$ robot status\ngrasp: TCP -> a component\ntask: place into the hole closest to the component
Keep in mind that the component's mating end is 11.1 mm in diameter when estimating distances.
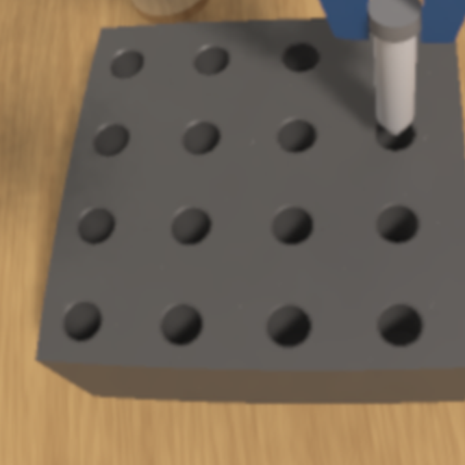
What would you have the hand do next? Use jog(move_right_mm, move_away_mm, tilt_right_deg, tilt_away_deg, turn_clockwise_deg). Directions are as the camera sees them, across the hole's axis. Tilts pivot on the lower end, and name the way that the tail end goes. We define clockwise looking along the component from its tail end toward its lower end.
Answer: jog(0.1, 0.0, 0, 0, 0)
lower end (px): (395, 130)
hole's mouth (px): (395, 132)
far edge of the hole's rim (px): (395, 116)
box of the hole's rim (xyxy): [375, 116, 414, 149]
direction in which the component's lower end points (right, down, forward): [0.00, 0.50, 0.86]
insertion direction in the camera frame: [0.00, 0.51, 0.86]
